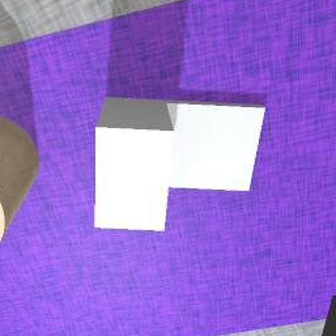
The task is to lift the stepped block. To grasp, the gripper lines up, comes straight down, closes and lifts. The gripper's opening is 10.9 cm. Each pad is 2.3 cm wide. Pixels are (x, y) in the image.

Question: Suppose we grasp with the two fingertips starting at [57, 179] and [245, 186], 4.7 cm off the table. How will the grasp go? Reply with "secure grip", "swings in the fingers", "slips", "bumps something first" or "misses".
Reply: secure grip
